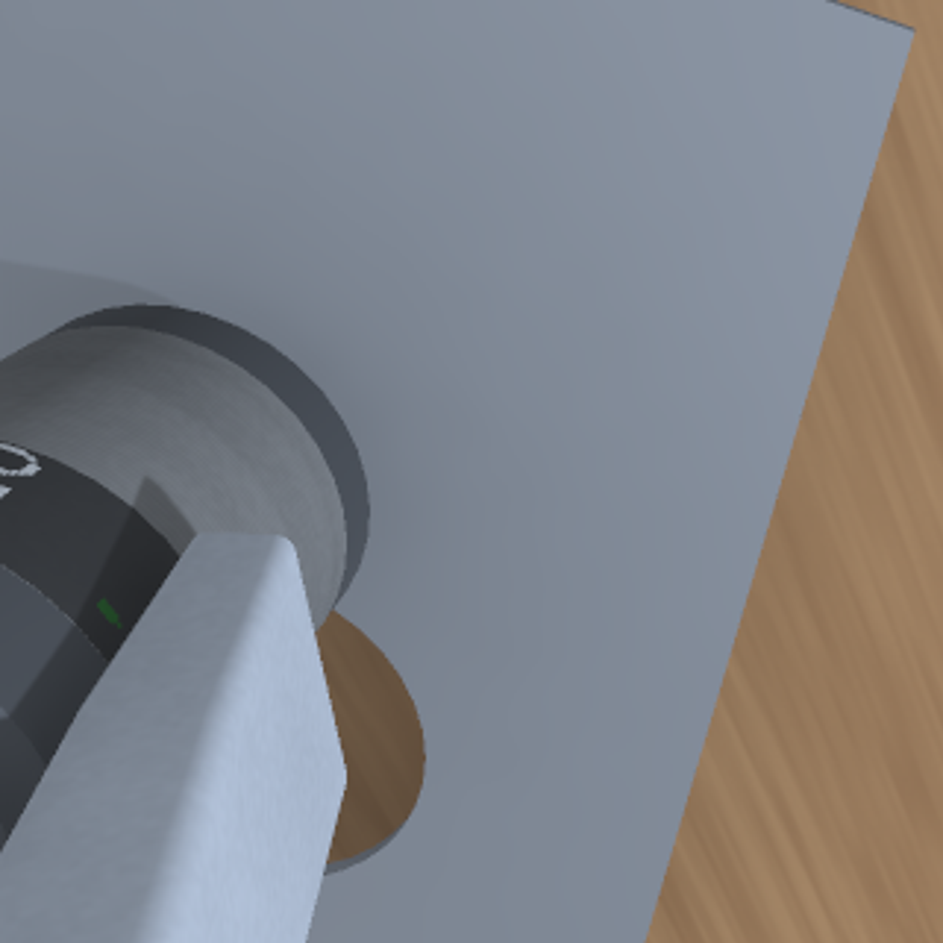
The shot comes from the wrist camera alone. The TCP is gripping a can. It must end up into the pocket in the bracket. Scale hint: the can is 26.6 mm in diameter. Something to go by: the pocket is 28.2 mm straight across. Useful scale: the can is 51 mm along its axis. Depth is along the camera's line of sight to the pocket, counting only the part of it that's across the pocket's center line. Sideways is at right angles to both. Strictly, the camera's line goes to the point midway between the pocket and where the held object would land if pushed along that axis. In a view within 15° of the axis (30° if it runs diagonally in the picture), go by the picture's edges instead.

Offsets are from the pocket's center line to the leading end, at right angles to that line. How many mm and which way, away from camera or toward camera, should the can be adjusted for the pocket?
16.2 mm away from the camera.

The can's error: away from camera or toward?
Toward the camera.

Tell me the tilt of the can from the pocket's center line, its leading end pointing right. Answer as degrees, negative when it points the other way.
-1

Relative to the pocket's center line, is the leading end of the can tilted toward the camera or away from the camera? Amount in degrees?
Away, 1°

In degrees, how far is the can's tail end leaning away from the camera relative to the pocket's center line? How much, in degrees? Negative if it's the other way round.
-1

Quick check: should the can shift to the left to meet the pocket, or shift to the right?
It should shift to the right.

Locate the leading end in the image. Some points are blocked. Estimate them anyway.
x=195, y=477

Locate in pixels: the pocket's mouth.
x=250, y=734

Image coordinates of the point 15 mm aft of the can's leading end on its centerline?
x=106, y=556

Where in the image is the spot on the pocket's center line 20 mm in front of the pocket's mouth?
x=141, y=871

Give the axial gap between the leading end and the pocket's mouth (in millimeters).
1.9 mm

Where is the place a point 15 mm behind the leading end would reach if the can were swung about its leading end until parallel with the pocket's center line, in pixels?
x=100, y=556

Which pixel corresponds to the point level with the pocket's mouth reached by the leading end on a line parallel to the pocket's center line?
x=205, y=468
